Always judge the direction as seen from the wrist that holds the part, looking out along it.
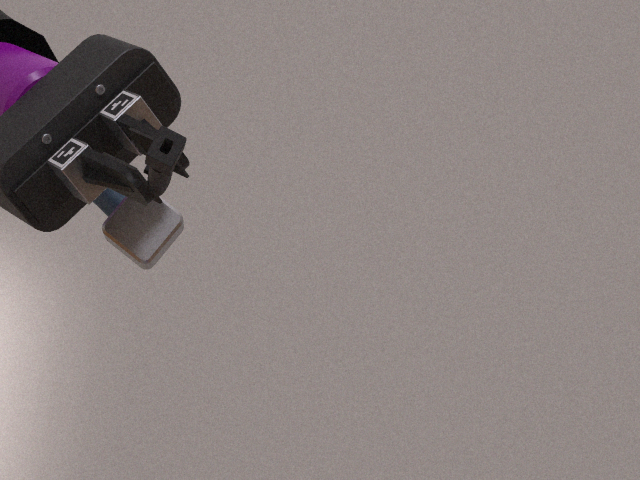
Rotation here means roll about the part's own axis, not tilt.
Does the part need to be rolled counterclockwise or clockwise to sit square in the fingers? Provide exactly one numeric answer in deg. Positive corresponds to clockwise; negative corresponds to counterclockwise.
-18
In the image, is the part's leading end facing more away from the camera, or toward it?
toward
